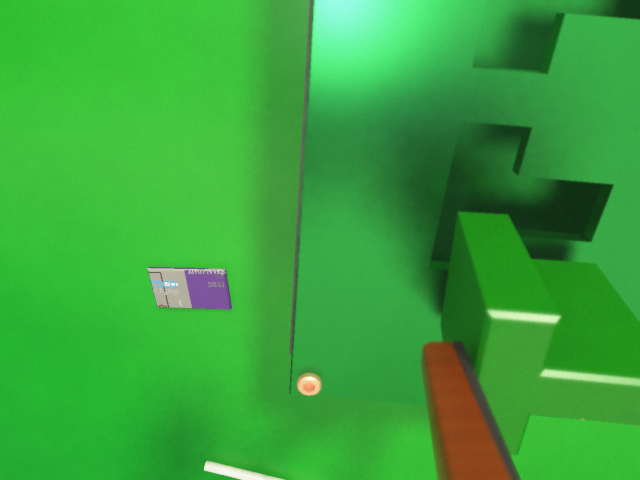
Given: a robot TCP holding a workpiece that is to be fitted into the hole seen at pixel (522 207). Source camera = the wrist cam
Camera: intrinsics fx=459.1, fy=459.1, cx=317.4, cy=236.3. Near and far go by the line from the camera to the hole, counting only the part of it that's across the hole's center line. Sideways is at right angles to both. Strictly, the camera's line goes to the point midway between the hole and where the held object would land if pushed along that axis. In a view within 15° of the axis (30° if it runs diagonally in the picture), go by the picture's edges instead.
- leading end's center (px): (516, 275)
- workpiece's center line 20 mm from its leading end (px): (541, 330)
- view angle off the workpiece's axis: 35°
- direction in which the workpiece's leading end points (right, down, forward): [0.14, -0.46, 0.87]
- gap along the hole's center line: 3 mm
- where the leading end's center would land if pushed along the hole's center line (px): (513, 269)
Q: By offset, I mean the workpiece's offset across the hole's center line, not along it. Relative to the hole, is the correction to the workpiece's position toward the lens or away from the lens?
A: Toward the lens
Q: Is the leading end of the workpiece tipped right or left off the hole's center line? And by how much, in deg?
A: 5° right
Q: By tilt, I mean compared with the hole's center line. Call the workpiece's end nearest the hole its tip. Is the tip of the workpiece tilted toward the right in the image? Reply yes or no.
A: yes
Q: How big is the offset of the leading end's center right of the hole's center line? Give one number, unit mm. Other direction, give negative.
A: -10
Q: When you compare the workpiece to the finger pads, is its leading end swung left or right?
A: right
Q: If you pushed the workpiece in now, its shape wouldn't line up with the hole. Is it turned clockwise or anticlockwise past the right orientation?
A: It's turned anticlockwise past it.
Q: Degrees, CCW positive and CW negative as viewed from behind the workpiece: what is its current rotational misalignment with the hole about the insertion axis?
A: 4°
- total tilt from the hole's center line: 6°
